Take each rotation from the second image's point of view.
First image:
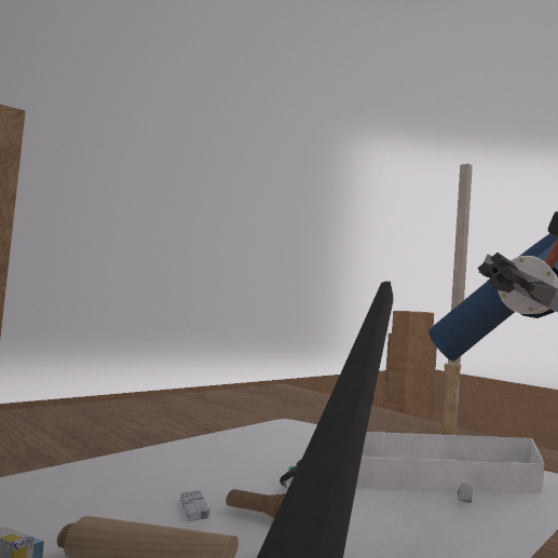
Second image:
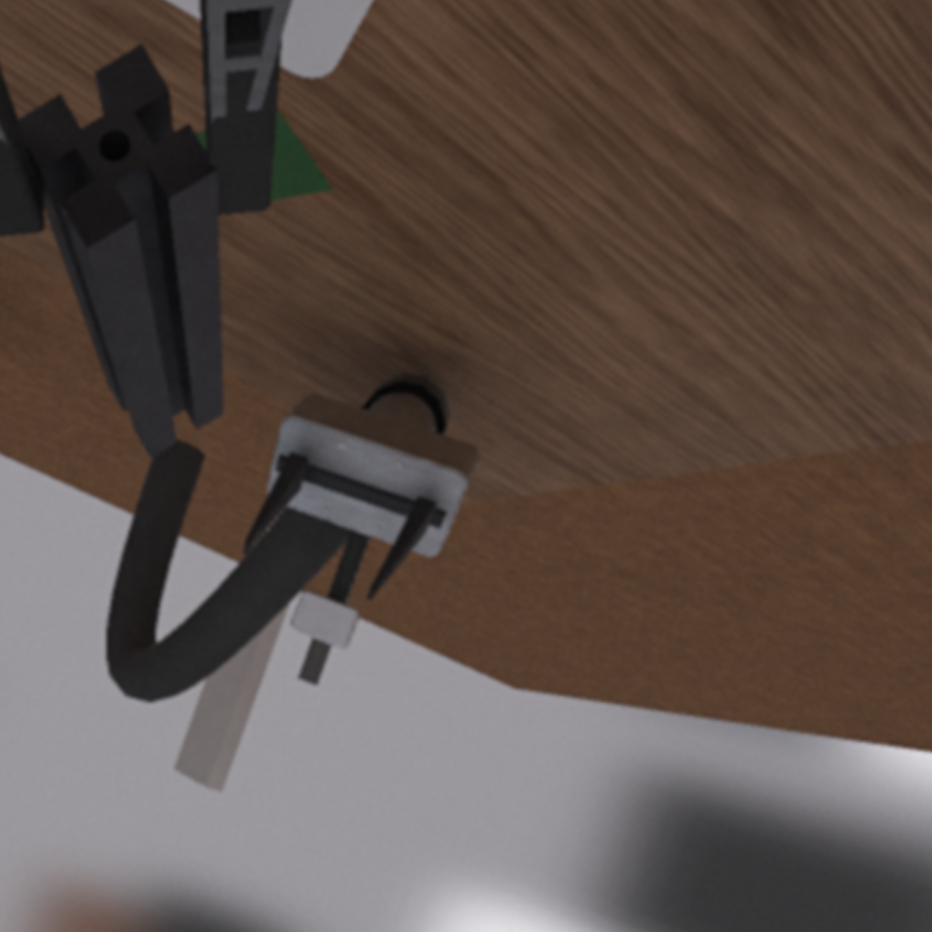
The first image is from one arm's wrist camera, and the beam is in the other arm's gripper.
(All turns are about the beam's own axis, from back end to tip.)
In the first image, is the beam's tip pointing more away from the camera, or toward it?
Toward
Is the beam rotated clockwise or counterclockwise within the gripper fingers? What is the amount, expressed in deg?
Counterclockwise, 26°
